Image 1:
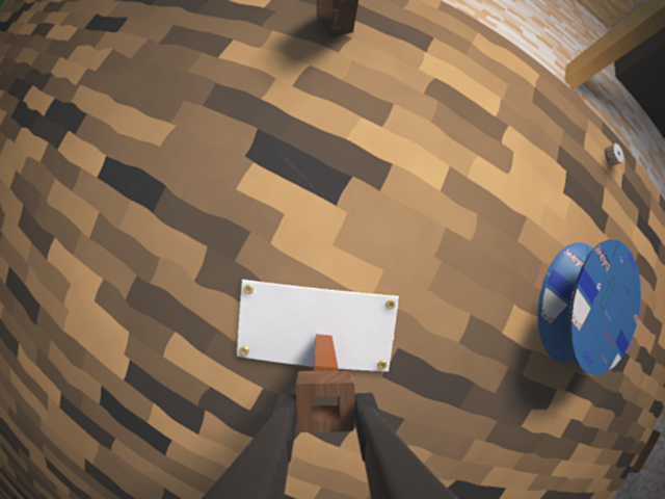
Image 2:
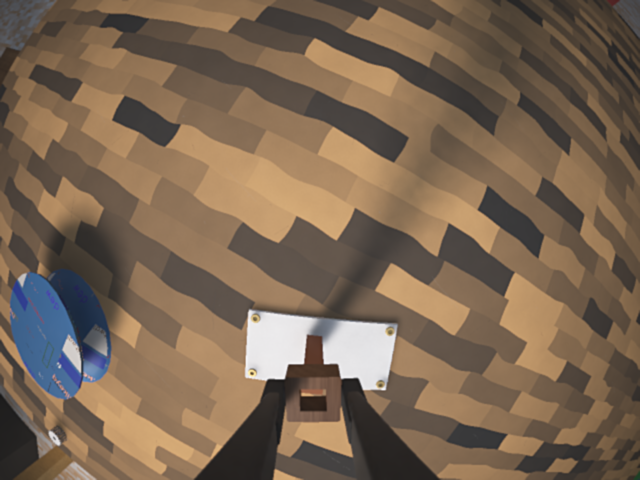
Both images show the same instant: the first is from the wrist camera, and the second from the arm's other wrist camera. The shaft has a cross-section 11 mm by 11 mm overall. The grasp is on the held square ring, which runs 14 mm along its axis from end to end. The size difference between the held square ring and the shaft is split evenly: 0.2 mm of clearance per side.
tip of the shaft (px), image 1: (325, 377)
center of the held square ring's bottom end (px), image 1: (324, 394)
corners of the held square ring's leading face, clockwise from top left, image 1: (297, 371), (351, 370), (350, 415), (299, 416)
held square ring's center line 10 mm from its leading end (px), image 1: (325, 404)
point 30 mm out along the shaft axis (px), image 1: (327, 406)
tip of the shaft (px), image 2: (312, 384)
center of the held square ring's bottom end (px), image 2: (313, 385)
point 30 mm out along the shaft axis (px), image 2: (311, 418)
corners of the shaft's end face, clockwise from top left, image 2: (302, 374), (324, 376), (322, 394), (300, 392)
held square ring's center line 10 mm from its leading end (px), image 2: (313, 396)
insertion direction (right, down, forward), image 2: [-0.01, 0.01, 1.00]
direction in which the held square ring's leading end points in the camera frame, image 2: [-0.01, 0.01, 1.00]
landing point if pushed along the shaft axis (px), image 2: (313, 376)
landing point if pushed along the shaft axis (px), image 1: (324, 386)
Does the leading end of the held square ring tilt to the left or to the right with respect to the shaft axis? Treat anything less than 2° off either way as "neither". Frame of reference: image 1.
neither
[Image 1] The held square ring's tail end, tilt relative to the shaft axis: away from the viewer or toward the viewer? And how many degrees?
0°
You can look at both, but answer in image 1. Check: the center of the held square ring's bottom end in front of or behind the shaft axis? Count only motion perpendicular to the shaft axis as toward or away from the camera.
behind
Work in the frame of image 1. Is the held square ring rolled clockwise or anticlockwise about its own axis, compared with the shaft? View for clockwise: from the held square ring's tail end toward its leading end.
anticlockwise
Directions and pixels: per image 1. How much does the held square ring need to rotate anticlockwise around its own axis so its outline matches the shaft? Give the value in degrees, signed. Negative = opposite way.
-7
